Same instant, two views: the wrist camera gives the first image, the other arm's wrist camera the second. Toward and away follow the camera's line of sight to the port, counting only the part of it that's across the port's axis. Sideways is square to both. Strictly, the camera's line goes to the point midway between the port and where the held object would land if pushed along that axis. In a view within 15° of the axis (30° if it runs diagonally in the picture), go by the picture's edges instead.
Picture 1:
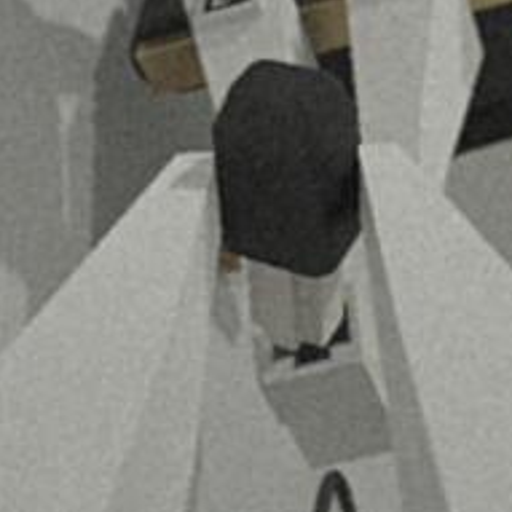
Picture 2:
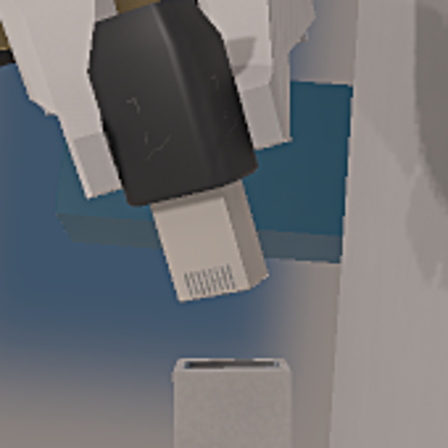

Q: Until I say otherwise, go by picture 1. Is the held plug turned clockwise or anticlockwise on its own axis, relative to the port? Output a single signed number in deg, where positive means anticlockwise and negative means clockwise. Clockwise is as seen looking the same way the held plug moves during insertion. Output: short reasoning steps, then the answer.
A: Across its leading end, its midline runs from (261,309) to (333,332)
Matched to the port, that would run from (256,323) to (337,318)
So it's rolled about 28° clockwise
So: -28
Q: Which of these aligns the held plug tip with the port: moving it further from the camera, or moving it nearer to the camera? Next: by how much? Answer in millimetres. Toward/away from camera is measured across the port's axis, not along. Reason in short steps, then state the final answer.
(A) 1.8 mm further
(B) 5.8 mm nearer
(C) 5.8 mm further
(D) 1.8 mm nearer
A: Picture 1: leading end at (297,320), port at (310,331)
Picture 2: leading end at (224,289), port at (231,364)
Let g be the gap along the axis, d the offset away from picture 1's camera, and s the offset to the right in picture 1
s ≈ -1.0 mm
In picture 1 it looks 2.2 mm out along the axis: 0.65 g + 0.76 d = 2.2
In picture 2 it looks 10.8 mm out along the axis: 0.99 g - 0.11 d - 0.04 s = 10.8
Solving: g = 10.2 mm, d = -5.8 mm
So: C
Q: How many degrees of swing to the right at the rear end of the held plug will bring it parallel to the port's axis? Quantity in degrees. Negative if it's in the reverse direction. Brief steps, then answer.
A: Leading end at (297,320)
30 mm back along its center line: (286,149)
If it were straight, that would be at (225,179)
The difference has a component of 68.9 px to the right
At about 7.73 px/mm, that's 68.9 / 7.73 = 8.9 mm
Its rear end leans asin(8.9 / 30) = 17° that way, so its leading end points to the left
So: -17
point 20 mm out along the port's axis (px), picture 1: (268,248)
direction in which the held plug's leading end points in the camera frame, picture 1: [0.04, 0.88, 0.47]
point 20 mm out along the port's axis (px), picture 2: (230,220)
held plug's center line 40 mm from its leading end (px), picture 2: (142,12)
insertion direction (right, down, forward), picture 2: [0.01, 1.00, 0.06]
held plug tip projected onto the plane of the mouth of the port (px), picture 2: (224,359)
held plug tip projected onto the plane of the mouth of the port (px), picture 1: (318,362)
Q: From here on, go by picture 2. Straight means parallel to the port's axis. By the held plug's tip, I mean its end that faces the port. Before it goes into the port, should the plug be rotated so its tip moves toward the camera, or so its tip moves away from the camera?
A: It should be rotated so its tip moves toward the camera.
